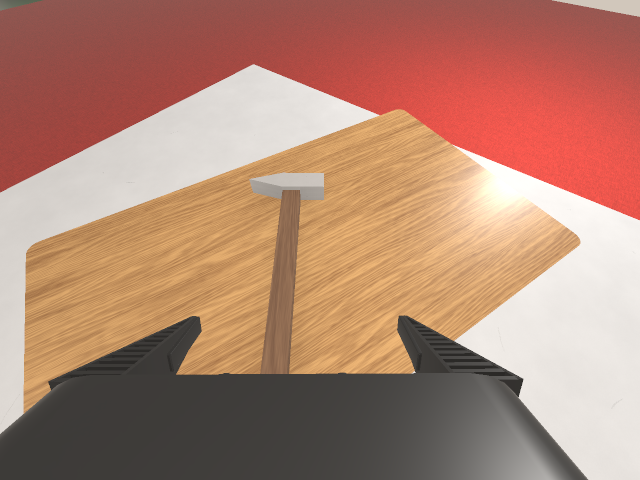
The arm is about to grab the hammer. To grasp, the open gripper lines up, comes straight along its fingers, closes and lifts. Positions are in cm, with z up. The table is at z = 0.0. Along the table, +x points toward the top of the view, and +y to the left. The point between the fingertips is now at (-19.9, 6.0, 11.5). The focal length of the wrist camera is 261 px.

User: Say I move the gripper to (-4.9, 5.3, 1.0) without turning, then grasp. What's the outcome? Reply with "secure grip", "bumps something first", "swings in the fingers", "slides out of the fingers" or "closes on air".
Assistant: swings in the fingers

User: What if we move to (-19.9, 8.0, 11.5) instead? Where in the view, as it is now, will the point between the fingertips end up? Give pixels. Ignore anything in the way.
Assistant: (261, 323)

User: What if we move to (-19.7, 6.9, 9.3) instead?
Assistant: (286, 329)
